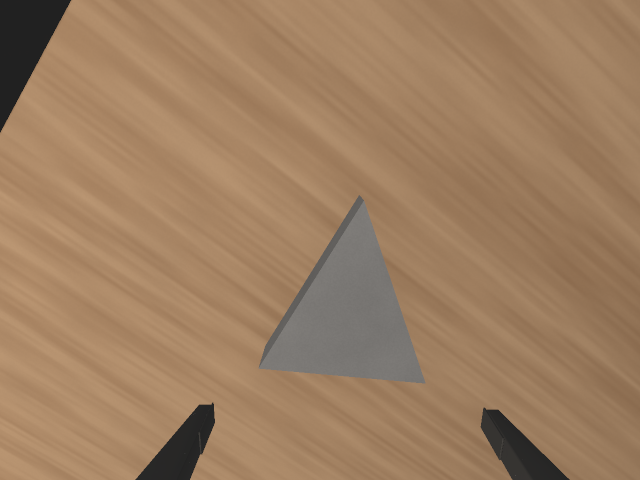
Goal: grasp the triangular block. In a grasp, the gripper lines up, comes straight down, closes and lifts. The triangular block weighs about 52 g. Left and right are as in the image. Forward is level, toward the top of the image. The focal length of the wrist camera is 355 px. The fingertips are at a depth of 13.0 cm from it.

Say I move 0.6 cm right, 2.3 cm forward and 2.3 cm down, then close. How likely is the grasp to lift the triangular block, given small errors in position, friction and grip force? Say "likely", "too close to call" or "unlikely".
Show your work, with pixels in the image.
Open fingertips: (241, 326) and (477, 330)
Their height above the table: 2.5 cm
Way in: clear.
Between the pads: nothing. They close 0.6 cm short of it.
Answer: unlikely
